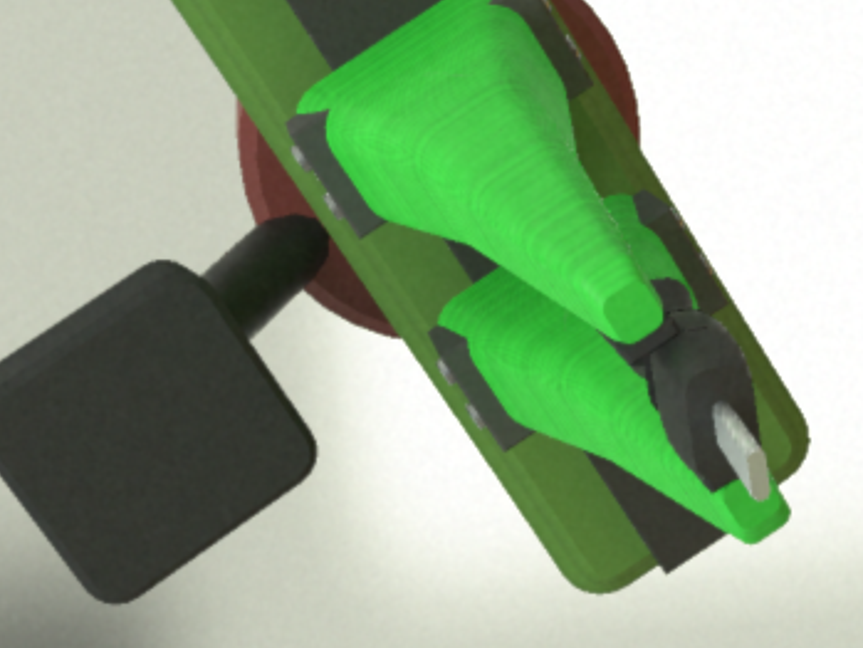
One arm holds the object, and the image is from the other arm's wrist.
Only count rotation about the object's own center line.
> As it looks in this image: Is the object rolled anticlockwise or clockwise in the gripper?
Clockwise
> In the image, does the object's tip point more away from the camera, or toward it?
Toward
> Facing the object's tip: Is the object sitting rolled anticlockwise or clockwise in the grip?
Clockwise
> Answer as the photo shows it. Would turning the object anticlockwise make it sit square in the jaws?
Yes
